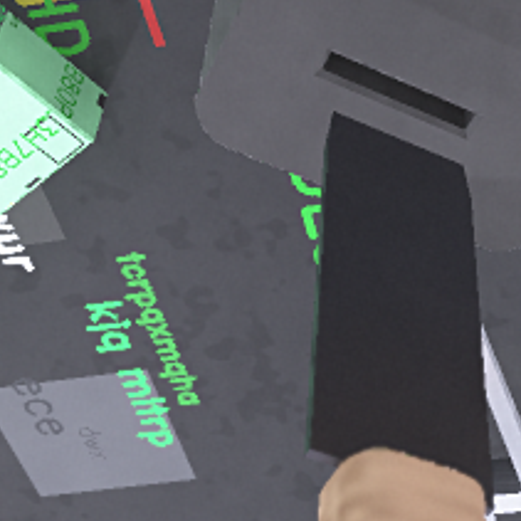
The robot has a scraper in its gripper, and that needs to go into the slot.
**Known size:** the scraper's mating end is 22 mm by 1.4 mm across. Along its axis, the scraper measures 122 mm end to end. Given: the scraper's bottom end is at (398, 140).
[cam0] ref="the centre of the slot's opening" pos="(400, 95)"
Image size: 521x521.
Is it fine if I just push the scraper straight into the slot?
Yes. It's lined up and straight, so guide it straight in.
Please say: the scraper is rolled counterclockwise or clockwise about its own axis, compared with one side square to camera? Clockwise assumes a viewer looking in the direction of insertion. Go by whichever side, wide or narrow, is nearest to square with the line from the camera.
Clockwise
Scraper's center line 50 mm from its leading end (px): (400, 407)
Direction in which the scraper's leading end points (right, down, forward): [0.01, -0.68, 0.73]
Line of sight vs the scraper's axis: 36°
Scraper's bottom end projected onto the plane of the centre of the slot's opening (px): (398, 97)
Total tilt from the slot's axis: 0°
